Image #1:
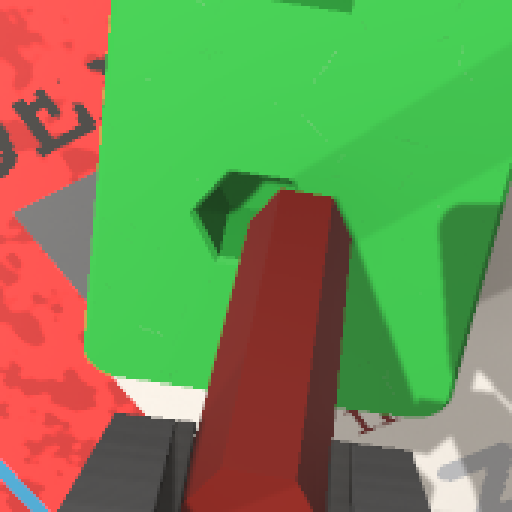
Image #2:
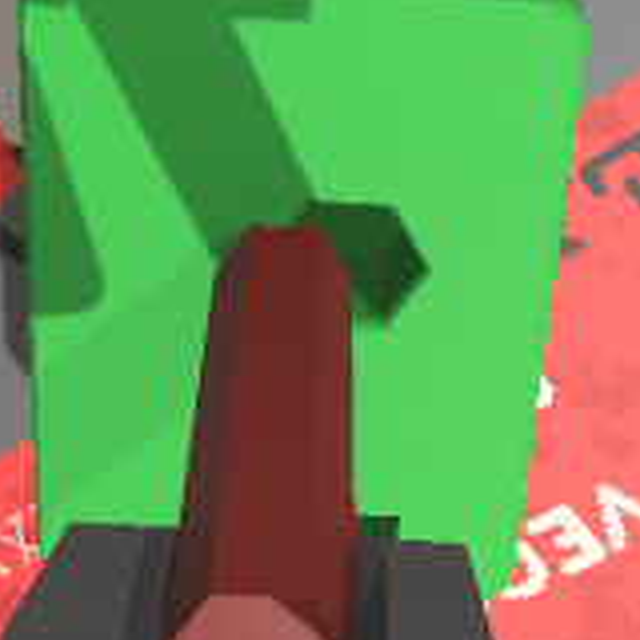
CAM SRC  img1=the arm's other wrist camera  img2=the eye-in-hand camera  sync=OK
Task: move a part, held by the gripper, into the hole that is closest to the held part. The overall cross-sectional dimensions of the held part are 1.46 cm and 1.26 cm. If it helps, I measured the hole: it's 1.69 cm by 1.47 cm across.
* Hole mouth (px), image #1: [254, 221]
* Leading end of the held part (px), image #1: [300, 229]
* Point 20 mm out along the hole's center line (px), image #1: [238, 318]
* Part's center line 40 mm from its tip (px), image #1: [261, 457]
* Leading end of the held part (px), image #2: [283, 276]
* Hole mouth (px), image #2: [346, 265]
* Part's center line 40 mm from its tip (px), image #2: [263, 576]
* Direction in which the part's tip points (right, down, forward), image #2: [-0.04, -0.38, 0.92]
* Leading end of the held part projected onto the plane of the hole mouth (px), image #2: [284, 268]
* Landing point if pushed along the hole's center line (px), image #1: [301, 223]

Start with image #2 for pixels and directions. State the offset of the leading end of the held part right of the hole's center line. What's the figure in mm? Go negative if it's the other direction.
-6.6

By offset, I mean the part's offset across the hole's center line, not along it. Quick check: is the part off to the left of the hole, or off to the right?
It's off to the left.

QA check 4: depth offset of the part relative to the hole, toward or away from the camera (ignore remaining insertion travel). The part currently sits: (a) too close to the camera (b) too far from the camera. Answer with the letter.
b

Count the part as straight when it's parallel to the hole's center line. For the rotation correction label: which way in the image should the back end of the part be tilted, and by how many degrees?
Left, 2°
